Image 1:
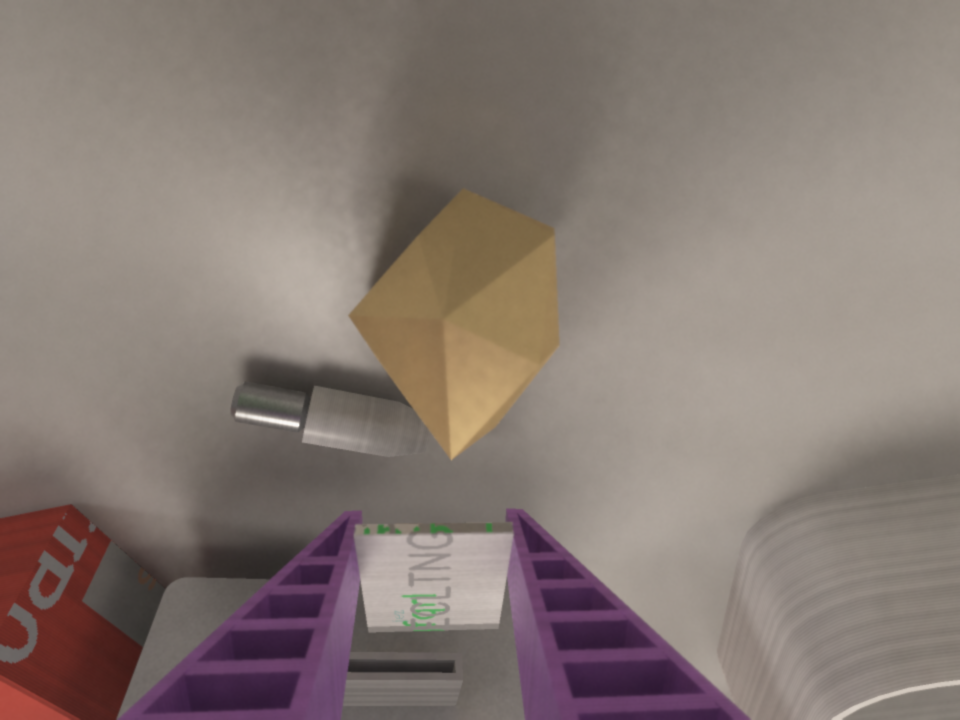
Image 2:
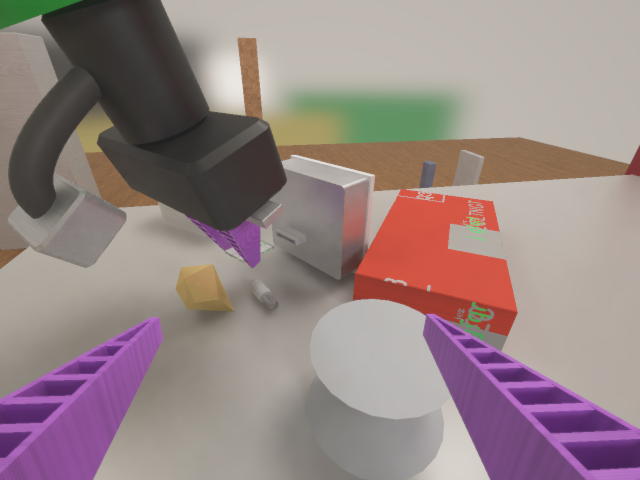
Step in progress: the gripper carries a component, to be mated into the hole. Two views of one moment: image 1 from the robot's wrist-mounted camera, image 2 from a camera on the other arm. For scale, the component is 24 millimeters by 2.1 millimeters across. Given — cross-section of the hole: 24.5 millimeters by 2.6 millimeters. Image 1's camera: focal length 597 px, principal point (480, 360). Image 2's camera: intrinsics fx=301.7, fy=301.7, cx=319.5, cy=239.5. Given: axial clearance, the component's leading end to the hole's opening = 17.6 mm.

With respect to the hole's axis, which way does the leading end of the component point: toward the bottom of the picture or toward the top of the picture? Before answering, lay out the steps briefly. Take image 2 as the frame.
Leading end at (264, 242)
30 mm back along its center line: (236, 256)
If it were straight, that would be at (234, 255)
The difference has a component of 1.1 px toward the bottom of the picture
At about 1.27 px/mm, that's 1.1 / 1.27 = 0.9 mm
Its back end leans asin(0.9 / 30) = 2° that way, so its leading end points toward the top of the picture
Final answer: up

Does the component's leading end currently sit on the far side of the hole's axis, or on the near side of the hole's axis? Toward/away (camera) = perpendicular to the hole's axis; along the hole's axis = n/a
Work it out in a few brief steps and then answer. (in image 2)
Image 2: leading end at (264, 242), hole at (285, 237)
Image 1: leading end at (434, 625), hole at (396, 665)
Let g be the gap along the axis, d the offset away from image 2's camera, and s the offset downward in image 2
s ≈ -3.6 mm
In image 2 it looks 17.4 mm out along the axis: 0.83 g + 0.55 d = 17.4
In image 1 it looks 6.1 mm across the axis (right is positive): 0.78 d - 0.62 s = 6.1
Solving: g = 17.7 mm, d = 5.0 mm
Final answer: far side

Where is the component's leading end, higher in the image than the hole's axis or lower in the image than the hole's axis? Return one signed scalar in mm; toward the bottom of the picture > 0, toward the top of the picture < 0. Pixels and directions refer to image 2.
-3.6

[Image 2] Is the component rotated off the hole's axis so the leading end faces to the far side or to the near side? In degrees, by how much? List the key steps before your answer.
Leading end at (264, 242)
30 mm back along its center line: (236, 256)
If it were straight, that would be at (234, 255)
The difference has a component of 1.4 px to the near side
At about 0.53 px/mm, that's 1.4 / 0.53 = 2.6 mm
Its back end leans asin(2.6 / 30) = 5° that way, so its leading end points to the far side
Final answer: 5 deg to the far side
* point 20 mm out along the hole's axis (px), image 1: (402, 617)
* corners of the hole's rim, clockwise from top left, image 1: (335, 658), (455, 659), (455, 672), (334, 672)
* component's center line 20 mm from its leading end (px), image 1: (434, 569)
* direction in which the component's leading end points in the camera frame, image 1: [-0.05, 0.75, 0.66]
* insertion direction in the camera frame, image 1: [-0.14, 0.77, 0.63]
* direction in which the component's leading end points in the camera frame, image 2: [0.62, -0.35, 0.70]
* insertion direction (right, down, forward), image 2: [0.69, -0.35, 0.63]
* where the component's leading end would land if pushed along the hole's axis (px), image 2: (280, 235)
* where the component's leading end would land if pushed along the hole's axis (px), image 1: (425, 667)

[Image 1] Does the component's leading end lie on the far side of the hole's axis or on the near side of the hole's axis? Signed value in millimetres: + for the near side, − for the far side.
-0.5

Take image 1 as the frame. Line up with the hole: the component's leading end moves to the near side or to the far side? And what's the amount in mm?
0.5 mm to the near side
